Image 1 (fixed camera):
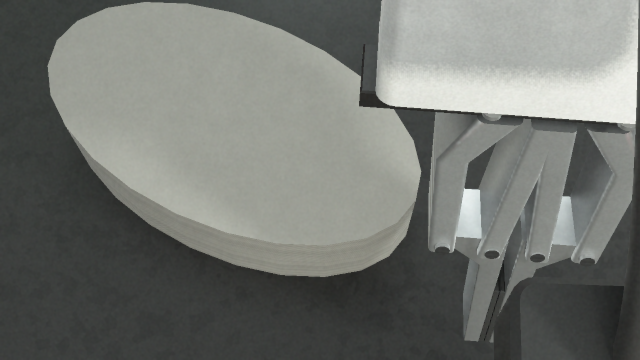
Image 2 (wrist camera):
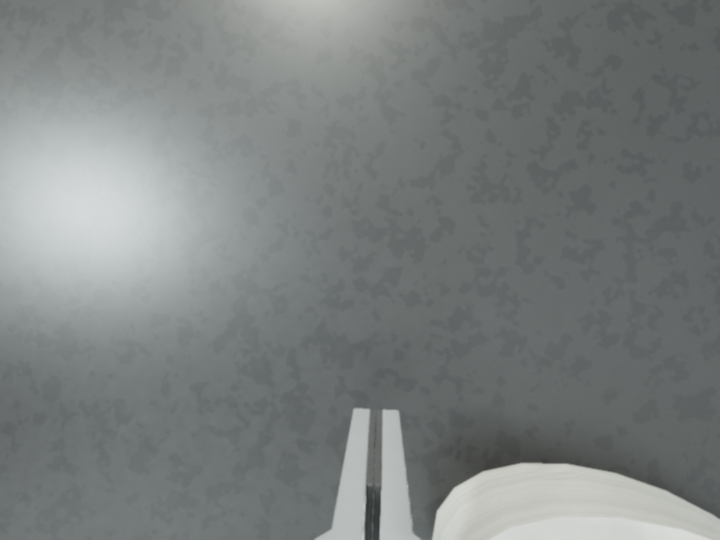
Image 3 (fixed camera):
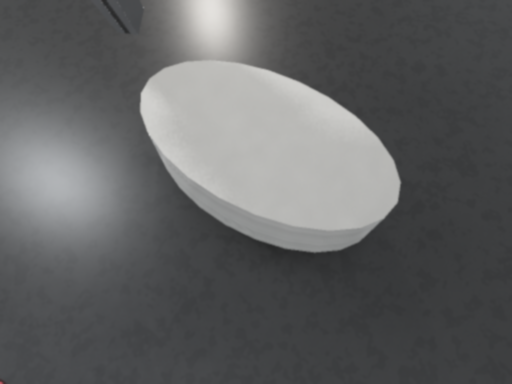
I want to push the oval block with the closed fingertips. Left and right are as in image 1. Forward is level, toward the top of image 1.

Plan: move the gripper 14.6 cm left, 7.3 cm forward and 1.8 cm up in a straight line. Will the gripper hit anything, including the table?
No
